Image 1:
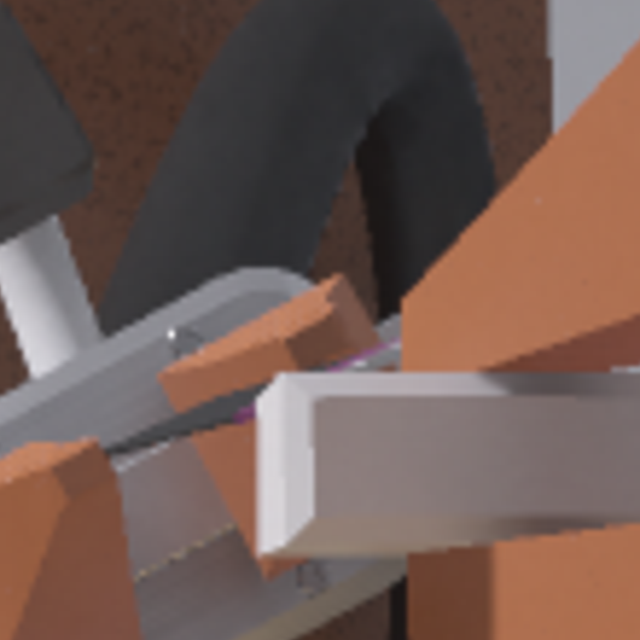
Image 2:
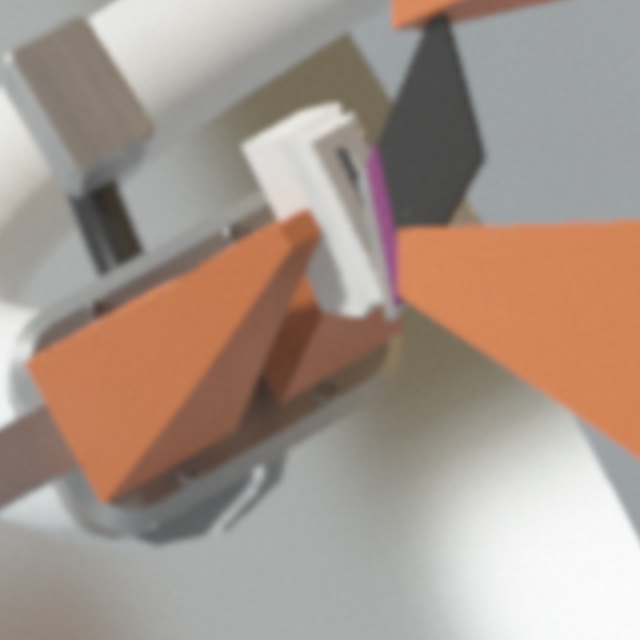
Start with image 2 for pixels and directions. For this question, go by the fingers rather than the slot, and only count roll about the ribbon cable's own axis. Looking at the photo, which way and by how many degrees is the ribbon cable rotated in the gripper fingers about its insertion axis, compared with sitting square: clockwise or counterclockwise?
counterclockwise, 6°

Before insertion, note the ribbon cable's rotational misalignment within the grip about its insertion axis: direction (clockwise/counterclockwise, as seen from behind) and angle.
Counterclockwise, 6°

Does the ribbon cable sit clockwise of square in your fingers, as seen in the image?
No

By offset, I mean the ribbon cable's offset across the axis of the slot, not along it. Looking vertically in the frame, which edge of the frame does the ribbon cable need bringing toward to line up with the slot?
The top edge

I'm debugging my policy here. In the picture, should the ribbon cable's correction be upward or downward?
Upward

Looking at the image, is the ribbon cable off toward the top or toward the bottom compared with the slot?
It's off toward the bottom of the image.

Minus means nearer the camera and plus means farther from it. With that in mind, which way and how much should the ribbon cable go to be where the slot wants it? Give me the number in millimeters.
+10.6 mm

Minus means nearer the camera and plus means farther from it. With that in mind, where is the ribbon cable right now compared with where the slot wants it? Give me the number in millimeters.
-10.6 mm

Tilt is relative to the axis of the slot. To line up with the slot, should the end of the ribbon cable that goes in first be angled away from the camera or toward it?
toward

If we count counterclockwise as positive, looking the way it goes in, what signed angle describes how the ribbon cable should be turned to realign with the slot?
24°

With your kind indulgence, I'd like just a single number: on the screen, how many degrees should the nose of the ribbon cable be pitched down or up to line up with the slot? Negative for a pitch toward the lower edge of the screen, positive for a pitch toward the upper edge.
+24°

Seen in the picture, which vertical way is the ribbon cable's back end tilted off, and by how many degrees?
Up, 24°

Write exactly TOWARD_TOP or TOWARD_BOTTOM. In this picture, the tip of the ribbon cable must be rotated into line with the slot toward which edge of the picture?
TOWARD_TOP
